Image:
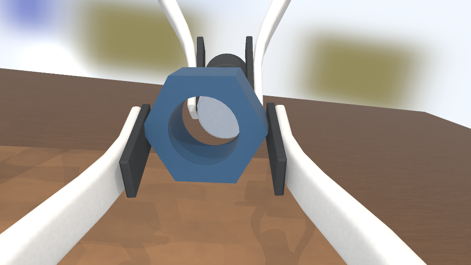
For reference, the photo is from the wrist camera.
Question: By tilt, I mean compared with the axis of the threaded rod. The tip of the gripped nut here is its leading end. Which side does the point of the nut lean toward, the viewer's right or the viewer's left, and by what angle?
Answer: The viewer's right, 6.9°
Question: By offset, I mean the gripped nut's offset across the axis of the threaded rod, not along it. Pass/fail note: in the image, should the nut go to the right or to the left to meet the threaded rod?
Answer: To the right
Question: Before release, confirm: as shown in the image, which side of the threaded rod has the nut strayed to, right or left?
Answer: Left
